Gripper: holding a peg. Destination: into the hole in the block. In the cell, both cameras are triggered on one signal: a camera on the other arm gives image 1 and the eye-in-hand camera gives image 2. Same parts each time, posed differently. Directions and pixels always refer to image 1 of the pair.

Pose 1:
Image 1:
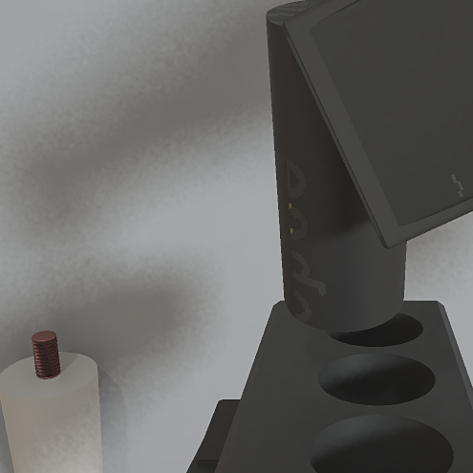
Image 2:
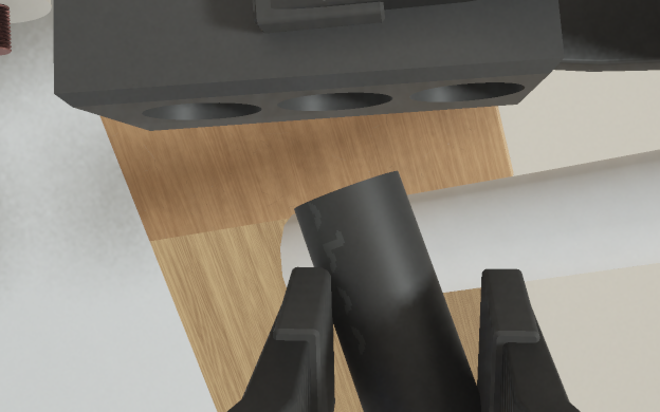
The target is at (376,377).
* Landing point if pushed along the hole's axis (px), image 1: (344,378)
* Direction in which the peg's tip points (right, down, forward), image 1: [-0.01, 0.84, 0.54]

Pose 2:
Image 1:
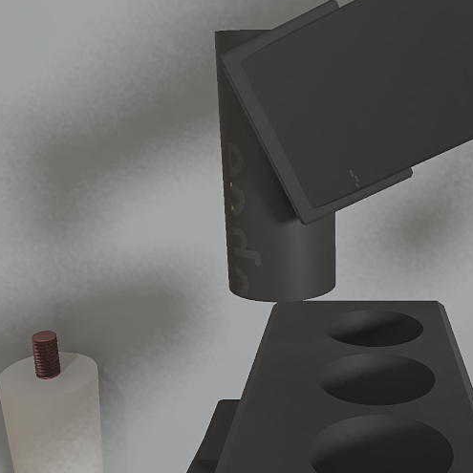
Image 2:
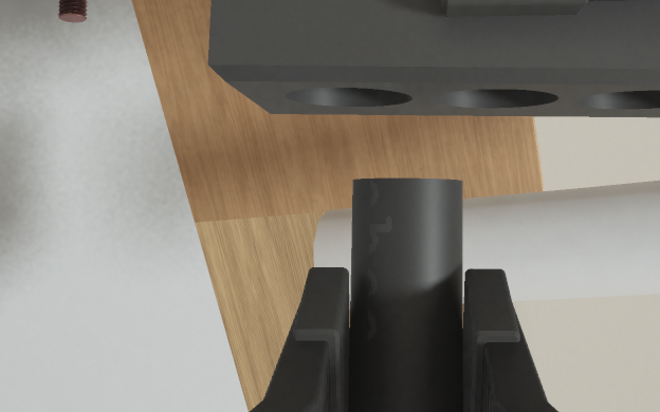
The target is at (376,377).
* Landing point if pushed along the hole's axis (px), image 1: (285,345)
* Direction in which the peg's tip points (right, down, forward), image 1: [0.00, 0.96, 0.29]

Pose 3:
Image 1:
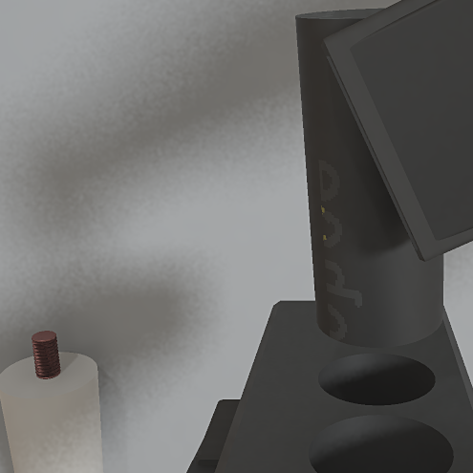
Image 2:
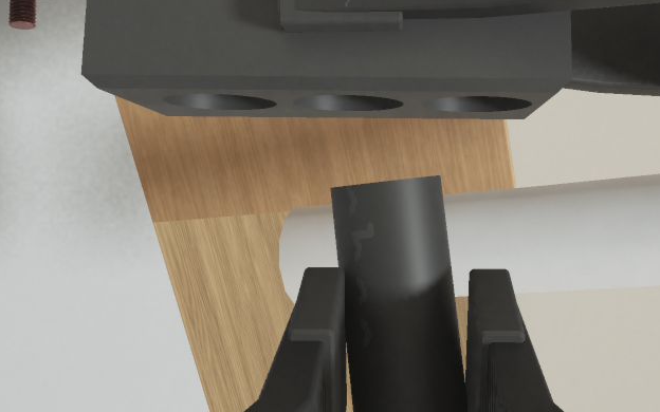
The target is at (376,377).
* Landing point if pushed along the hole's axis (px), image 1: (378,396)
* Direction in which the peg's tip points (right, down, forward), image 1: [0.04, 0.91, 0.40]

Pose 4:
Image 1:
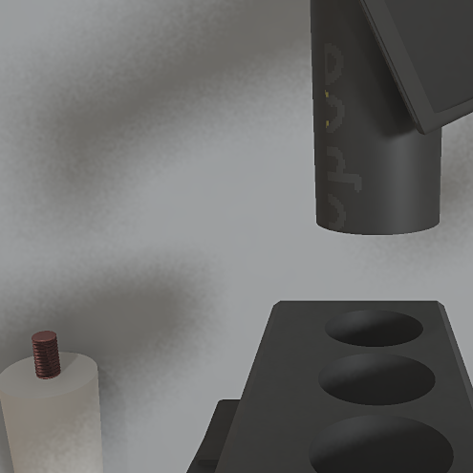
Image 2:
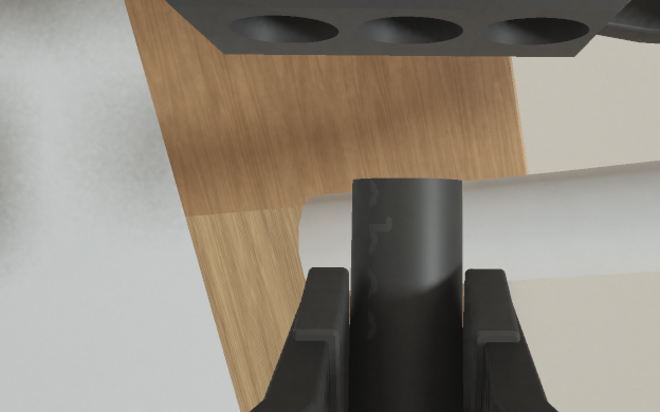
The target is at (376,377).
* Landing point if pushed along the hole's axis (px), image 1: (376,377)
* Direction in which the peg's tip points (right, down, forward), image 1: [0.01, 0.96, 0.29]

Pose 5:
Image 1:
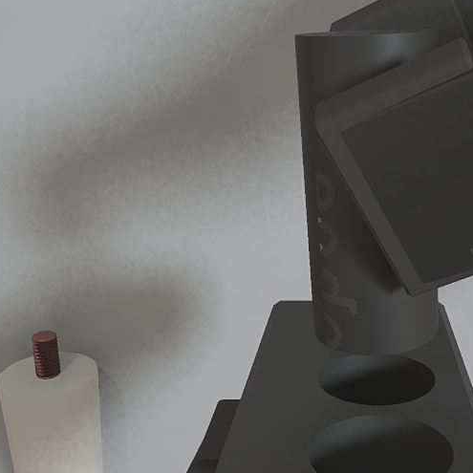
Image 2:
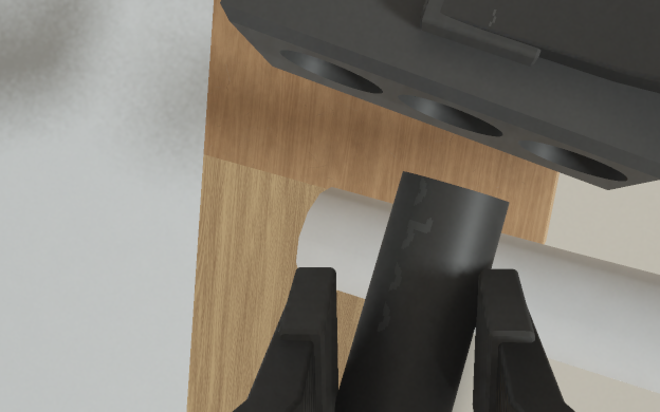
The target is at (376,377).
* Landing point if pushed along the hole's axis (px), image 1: (375,391)
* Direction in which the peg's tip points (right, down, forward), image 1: [0.04, 0.93, 0.36]
